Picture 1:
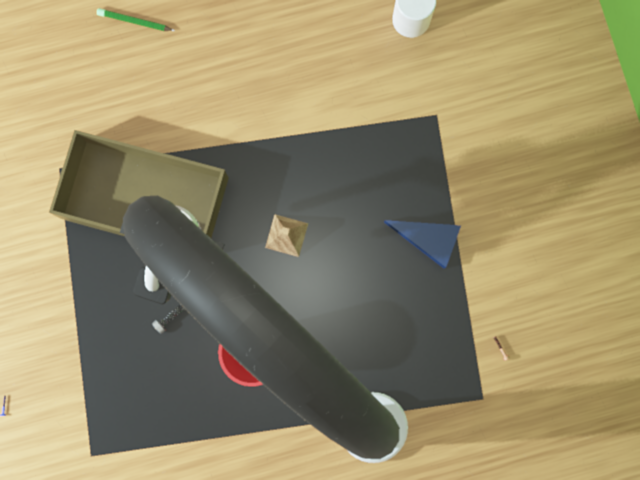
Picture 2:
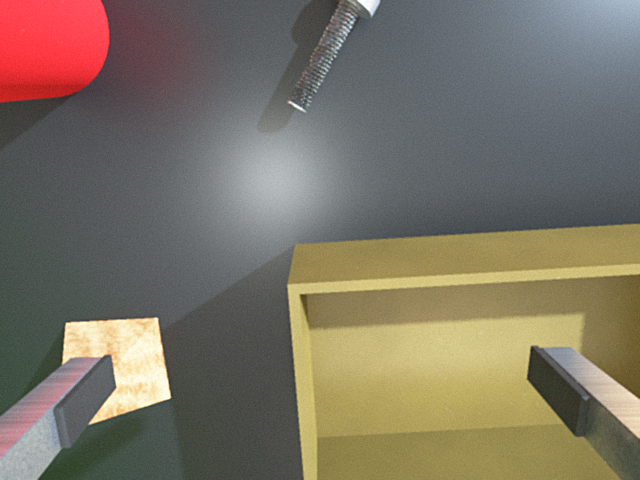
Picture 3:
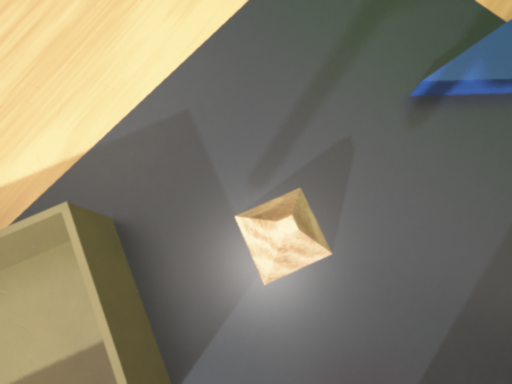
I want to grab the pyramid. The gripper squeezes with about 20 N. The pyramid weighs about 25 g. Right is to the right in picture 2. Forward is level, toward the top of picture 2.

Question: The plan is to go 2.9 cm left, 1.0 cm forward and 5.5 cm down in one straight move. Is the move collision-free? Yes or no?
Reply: Yes
